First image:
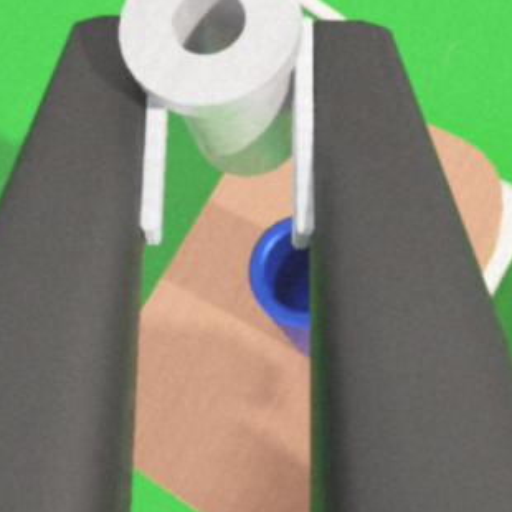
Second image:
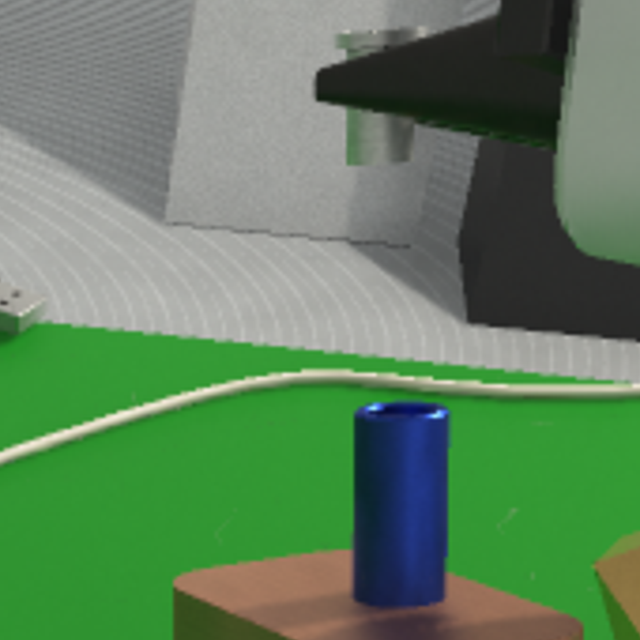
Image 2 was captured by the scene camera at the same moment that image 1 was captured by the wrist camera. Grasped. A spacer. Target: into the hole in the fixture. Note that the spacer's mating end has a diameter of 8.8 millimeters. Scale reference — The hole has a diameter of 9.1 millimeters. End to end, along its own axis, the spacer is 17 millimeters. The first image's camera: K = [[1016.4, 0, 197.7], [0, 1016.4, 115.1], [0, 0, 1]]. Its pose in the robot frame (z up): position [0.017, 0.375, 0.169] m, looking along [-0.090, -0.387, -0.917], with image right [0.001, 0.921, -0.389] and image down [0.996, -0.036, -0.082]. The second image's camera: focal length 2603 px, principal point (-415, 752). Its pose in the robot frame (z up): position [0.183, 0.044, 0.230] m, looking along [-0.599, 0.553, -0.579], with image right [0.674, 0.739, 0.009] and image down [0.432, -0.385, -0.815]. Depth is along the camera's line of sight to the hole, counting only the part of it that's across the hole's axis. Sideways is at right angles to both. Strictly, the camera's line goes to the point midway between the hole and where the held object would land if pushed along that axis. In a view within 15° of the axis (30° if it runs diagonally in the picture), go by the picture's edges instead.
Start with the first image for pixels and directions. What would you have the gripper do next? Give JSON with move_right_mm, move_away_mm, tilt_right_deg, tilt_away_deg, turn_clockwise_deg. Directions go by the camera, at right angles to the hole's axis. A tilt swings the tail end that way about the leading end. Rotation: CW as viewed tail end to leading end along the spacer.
{"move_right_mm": -2.0, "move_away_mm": -3.1, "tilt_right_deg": -2, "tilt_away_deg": -1, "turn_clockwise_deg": 0}
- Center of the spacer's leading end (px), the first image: (249, 124)
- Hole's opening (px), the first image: (304, 268)
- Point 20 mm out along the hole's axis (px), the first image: (273, 215)
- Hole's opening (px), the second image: (401, 409)
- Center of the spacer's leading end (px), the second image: (380, 162)
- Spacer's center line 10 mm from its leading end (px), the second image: (380, 86)
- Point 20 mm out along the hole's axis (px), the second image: (403, 262)
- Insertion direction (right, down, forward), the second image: [0.08, 0.95, 0.29]
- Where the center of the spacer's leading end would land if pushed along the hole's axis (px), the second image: (377, 407)
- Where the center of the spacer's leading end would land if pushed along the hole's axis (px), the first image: (306, 235)

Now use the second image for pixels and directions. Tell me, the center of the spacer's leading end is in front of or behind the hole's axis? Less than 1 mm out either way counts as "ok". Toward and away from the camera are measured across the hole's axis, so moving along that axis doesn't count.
Behind

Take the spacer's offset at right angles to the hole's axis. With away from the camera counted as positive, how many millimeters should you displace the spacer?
-2.0 mm
